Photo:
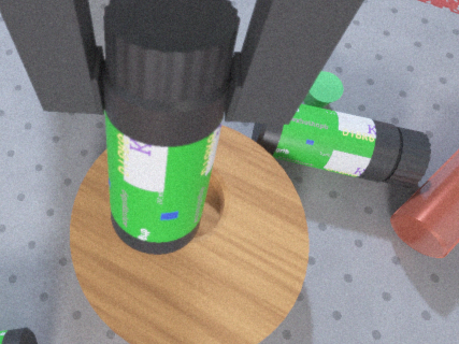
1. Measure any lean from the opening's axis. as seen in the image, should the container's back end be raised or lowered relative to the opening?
it should be lowered.
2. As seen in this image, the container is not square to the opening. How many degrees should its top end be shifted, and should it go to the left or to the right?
2.3 degrees, to the left
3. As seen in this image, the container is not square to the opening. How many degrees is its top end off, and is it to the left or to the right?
2.3 degrees, to the right
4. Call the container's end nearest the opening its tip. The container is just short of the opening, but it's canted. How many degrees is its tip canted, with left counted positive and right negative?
+2.3°
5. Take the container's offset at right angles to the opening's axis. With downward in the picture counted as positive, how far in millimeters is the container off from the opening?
+16.5 mm
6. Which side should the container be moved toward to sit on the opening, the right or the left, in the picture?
right
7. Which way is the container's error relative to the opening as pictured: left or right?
Left
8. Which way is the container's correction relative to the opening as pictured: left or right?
Right
